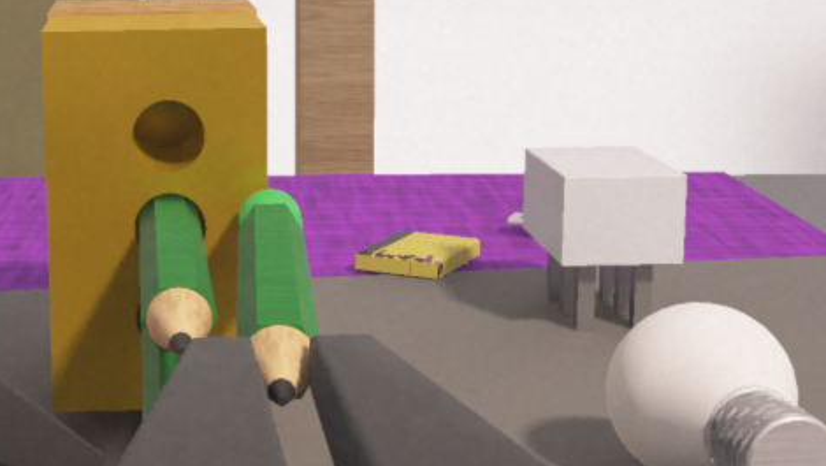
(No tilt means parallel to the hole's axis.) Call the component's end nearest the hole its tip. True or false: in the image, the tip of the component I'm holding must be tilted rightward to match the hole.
False
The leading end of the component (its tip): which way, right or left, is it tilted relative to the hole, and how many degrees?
Right, 4°
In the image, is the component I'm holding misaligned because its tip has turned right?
Yes
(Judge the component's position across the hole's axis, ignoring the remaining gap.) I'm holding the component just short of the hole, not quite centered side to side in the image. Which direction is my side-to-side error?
Rightward.
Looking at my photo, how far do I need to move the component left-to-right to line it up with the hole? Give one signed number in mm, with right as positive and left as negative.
-17 mm
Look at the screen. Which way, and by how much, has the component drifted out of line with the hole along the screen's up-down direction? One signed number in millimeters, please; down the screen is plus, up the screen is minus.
+14 mm
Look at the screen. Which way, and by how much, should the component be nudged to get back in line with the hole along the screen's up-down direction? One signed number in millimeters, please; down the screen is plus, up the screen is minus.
-14 mm
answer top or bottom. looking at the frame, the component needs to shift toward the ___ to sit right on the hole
top
